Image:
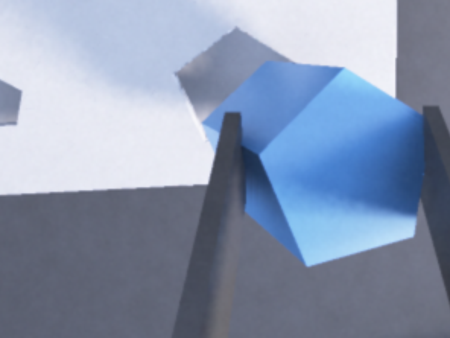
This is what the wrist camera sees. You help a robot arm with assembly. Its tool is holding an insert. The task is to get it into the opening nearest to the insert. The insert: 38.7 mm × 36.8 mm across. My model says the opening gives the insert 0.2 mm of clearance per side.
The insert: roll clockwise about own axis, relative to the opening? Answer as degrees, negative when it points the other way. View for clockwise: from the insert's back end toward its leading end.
+1

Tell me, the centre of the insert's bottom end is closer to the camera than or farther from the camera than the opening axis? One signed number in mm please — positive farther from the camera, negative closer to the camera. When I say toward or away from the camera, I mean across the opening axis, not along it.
+0.8

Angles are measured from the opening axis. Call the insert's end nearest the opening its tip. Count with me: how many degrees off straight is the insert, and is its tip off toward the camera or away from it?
26 degrees, away from the camera.

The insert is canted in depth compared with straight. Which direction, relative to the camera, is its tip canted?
Away from the camera

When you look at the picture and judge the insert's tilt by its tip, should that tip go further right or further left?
The tip should go further right.

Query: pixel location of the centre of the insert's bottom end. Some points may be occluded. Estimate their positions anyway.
[273, 134]

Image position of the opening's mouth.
[240, 90]

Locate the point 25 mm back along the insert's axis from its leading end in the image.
[306, 148]

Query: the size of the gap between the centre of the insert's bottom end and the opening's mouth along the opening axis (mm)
21.3

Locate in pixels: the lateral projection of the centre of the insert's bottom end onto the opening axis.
[233, 126]

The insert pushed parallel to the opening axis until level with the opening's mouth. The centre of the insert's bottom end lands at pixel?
[276, 97]
